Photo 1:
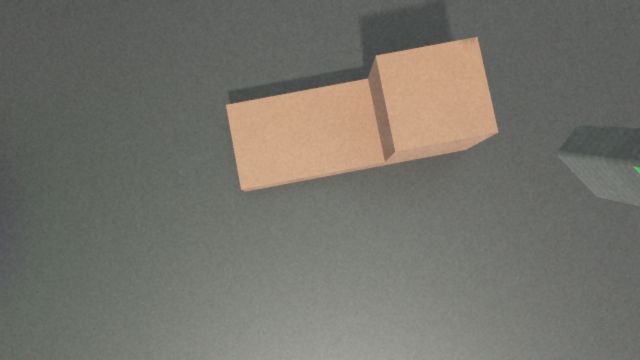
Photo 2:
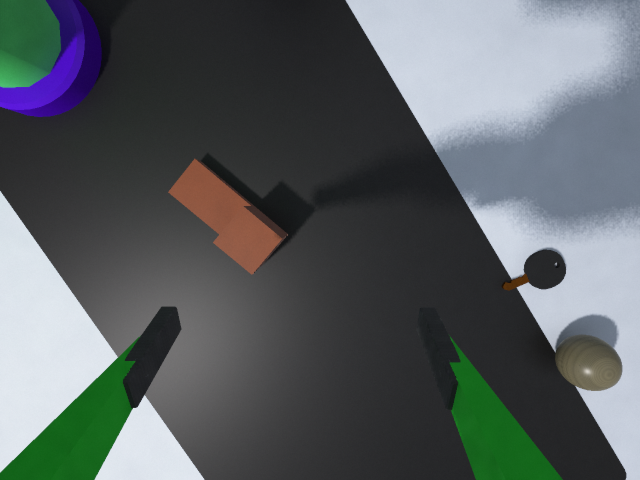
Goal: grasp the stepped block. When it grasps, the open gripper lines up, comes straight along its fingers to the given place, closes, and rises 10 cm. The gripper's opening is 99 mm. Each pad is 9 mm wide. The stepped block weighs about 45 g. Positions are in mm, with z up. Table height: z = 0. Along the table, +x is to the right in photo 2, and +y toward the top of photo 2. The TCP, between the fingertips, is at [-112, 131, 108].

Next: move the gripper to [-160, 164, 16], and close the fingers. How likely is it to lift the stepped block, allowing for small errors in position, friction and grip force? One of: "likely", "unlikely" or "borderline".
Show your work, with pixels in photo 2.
Open fingertips: [163, 226] and [309, 227]
Their height above the table: 16 mm
Way in: clear.
The fingers overlap it by 24 mm from their tips.
Width at the pads: 42 mm
Once gripped, the pads press on it head-on.
Weight: about 45 g
Center of mass: [239, 225]
The pads can hold that.
Answer: likely
